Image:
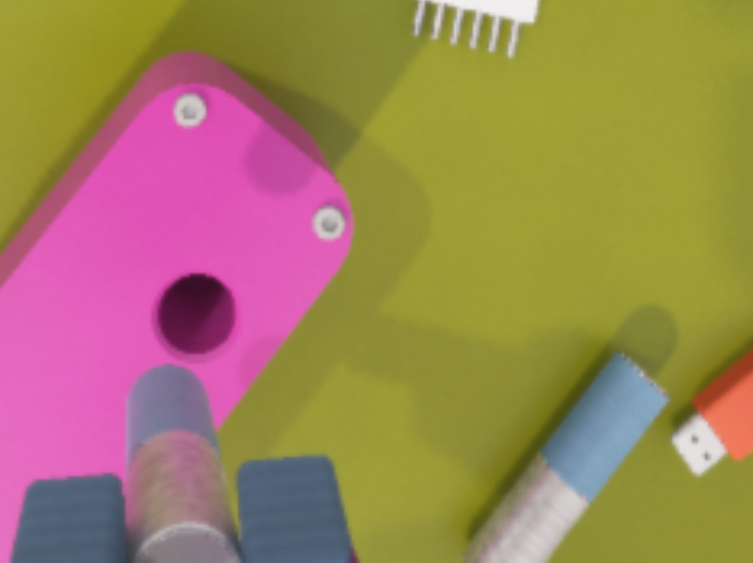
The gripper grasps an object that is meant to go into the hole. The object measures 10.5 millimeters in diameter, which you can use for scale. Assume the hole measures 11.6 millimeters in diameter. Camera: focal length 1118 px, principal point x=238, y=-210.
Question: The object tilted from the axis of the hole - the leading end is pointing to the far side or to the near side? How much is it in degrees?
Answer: far side, 6°
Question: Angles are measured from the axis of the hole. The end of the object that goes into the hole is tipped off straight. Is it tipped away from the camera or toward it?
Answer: away
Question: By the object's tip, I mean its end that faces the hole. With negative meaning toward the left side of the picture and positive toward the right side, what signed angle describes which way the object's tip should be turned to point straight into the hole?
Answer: +2°
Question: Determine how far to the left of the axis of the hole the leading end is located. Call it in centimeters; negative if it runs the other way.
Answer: +0.47
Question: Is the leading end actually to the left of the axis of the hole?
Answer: yes
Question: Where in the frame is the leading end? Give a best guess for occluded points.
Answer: x=167, y=408
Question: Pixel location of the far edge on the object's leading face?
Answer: x=169, y=452
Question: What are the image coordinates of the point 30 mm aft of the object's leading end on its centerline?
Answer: x=178, y=518
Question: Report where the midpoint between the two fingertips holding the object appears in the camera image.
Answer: x=184, y=553
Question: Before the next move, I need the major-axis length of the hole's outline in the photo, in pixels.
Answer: 82 px
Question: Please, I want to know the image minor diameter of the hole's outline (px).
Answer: 78 px
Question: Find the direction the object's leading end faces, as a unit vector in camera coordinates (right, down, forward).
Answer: [-0.10, 0.18, 0.98]
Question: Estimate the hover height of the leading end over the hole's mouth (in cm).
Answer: 2.57 cm
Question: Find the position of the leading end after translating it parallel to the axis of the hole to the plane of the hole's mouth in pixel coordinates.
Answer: x=166, y=326
